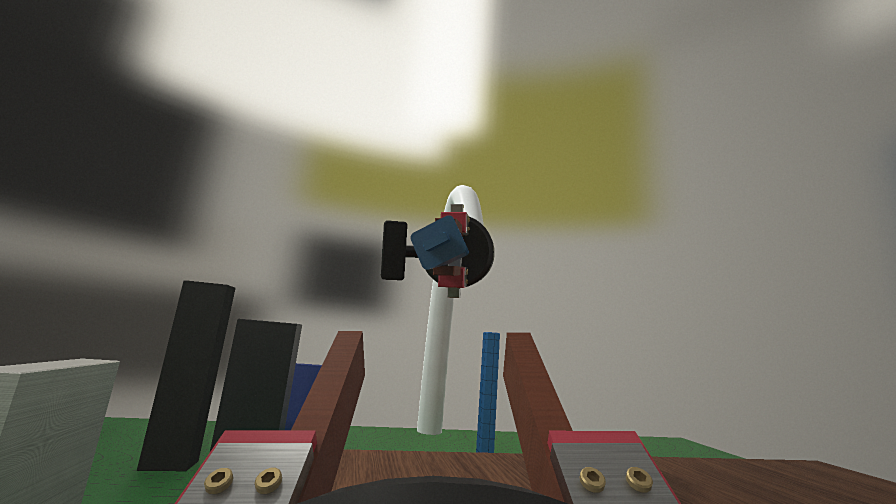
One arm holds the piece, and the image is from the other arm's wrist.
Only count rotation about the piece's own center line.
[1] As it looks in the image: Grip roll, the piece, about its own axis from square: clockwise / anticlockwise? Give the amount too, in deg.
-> anticlockwise, 27°

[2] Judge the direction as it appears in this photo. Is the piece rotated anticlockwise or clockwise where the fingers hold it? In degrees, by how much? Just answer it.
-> anticlockwise, 27°

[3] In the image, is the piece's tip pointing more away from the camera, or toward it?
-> toward

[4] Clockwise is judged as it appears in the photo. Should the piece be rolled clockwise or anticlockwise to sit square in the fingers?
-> clockwise

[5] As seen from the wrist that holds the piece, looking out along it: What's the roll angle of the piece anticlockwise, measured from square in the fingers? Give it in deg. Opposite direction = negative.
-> -27
